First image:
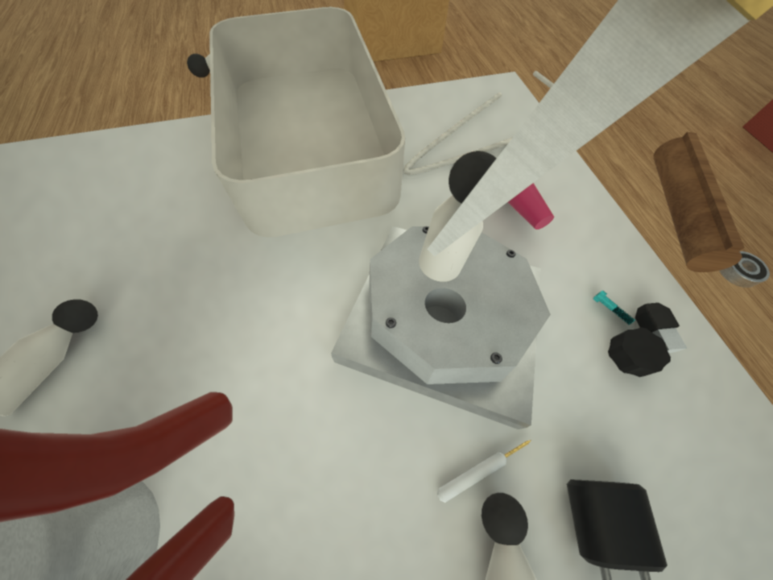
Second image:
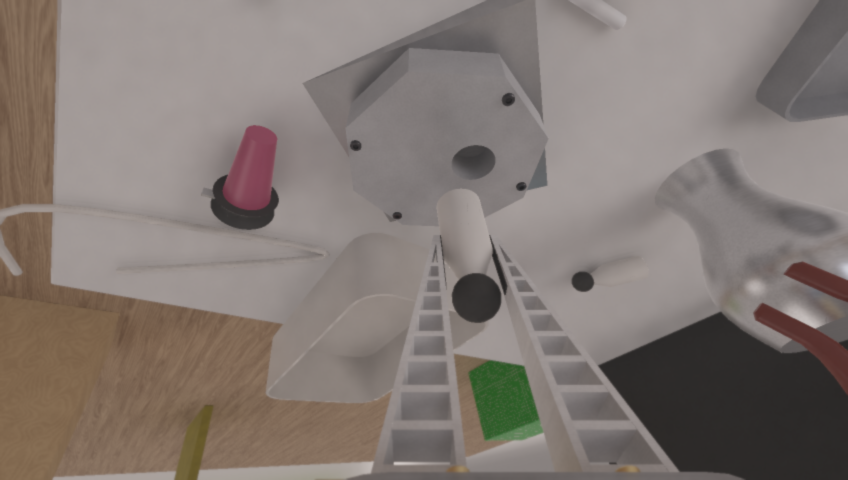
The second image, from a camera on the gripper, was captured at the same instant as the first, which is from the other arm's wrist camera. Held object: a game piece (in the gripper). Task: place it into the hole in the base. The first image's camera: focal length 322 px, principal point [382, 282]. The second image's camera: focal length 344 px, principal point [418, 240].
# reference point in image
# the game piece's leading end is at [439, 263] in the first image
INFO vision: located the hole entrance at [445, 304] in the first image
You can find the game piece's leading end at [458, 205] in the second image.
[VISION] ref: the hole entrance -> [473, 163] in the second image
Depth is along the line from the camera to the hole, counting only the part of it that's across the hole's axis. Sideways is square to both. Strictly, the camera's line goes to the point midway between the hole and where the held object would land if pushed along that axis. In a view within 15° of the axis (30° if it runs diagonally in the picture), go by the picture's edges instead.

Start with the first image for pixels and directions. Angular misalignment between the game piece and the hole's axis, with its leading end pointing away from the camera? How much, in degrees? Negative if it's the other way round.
4

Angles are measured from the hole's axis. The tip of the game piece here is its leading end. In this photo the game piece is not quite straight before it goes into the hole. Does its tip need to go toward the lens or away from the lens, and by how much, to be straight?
Toward the lens, 4°

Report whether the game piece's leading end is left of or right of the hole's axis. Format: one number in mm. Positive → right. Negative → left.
-11.3

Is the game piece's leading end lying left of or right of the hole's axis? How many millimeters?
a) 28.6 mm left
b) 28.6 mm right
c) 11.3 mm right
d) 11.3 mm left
d

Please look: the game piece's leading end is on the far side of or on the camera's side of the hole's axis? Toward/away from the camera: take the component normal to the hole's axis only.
far side

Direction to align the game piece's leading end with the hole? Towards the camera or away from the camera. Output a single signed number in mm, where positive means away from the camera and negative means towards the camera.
-12.8

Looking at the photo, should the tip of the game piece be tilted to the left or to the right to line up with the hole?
To the right.

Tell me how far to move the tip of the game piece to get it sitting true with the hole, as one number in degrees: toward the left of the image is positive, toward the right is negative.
-4°
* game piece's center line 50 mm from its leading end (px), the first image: [465, 202]
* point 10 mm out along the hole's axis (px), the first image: [449, 295]
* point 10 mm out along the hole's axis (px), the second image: [474, 174]
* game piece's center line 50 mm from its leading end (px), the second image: [471, 273]
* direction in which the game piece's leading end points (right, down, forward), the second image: [-0.05, -0.74, 0.67]
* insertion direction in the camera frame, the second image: [0.00, -0.79, 0.61]
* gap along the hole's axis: 19.8 mm
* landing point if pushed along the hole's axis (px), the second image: [455, 181]
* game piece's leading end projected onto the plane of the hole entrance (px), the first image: [433, 283]
